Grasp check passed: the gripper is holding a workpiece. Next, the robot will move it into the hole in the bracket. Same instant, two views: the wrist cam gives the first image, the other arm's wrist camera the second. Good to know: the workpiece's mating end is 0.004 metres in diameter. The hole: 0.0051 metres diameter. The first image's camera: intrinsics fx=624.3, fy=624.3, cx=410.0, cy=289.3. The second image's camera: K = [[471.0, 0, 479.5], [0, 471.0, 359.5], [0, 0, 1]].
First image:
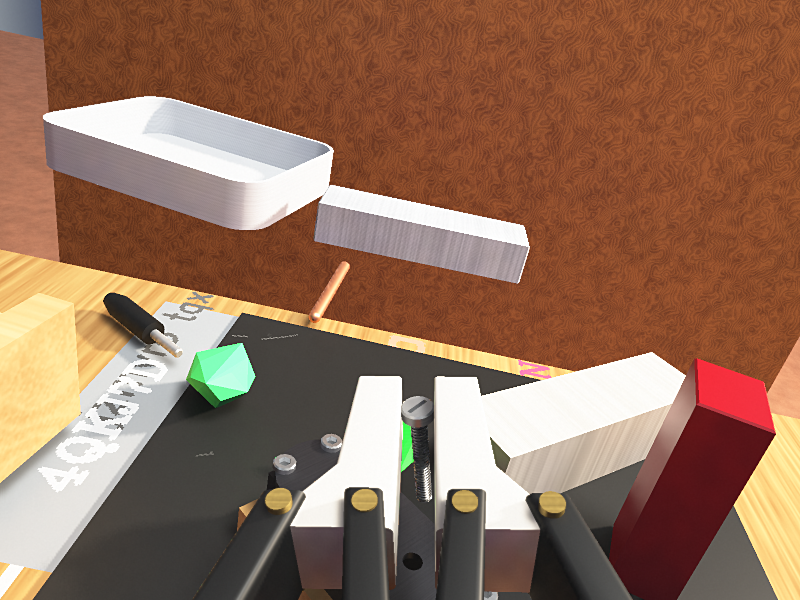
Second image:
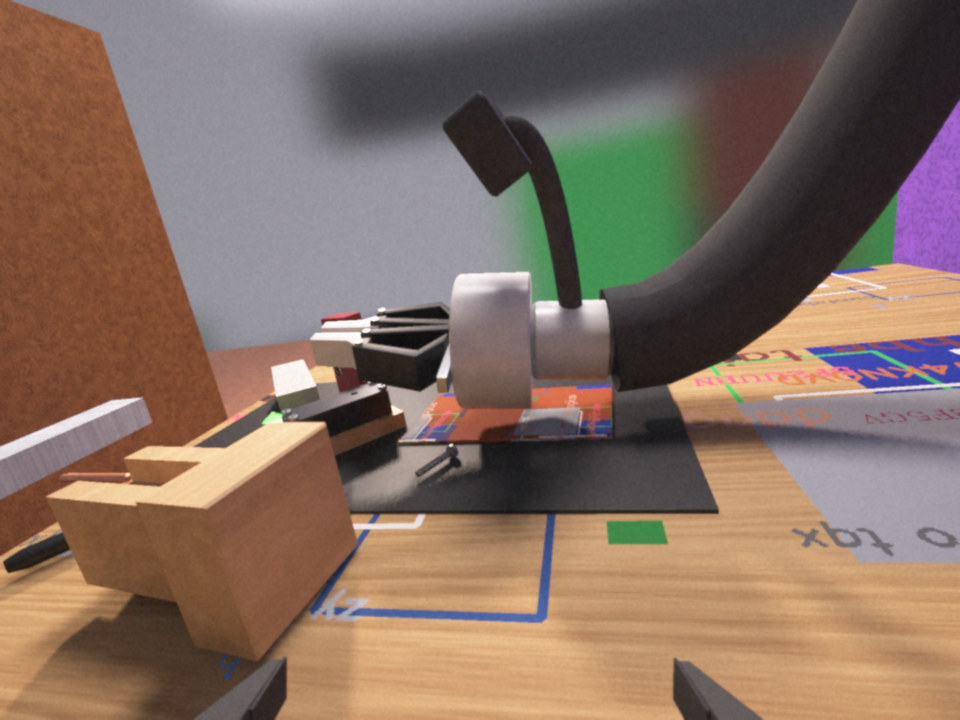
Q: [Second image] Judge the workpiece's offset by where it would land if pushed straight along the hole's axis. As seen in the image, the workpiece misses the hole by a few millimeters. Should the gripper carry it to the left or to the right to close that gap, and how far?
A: To the right, 6.6 mm
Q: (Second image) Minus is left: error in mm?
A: -6.6 mm
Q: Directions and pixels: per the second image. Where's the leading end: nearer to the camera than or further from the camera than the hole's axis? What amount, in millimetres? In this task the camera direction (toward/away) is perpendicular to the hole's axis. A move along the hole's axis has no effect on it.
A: 3.3 mm further
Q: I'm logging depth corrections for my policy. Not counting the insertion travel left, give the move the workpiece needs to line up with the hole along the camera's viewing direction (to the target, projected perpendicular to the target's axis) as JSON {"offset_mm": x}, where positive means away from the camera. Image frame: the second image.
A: {"offset_mm": -3.3}
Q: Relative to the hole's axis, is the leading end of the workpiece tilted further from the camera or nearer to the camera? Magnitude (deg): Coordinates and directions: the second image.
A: 15 degrees further
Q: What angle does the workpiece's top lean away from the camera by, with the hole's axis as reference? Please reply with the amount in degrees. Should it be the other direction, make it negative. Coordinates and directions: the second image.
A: -15
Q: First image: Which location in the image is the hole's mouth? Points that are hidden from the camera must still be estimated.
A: [412, 561]
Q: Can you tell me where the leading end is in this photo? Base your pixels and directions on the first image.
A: [424, 496]
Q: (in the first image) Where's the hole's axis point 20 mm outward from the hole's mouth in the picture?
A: [429, 503]
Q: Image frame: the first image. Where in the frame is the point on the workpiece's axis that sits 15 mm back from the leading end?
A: [420, 452]
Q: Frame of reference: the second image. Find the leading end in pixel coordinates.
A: [339, 375]
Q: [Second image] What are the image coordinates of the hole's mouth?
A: [354, 393]
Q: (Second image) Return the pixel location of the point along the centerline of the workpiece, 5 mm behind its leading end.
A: [337, 368]
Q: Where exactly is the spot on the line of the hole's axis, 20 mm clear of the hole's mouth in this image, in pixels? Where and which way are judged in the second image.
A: [347, 365]
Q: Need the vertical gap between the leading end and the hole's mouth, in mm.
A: 14.3
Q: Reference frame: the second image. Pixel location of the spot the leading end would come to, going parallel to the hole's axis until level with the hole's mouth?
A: [344, 394]
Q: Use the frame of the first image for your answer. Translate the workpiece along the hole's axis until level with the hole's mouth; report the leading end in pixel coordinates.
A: [412, 536]
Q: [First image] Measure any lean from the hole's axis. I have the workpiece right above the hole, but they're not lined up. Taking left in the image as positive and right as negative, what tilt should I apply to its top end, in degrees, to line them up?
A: -13°
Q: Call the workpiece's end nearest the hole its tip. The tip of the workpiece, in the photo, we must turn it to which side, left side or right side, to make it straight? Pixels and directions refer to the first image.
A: left
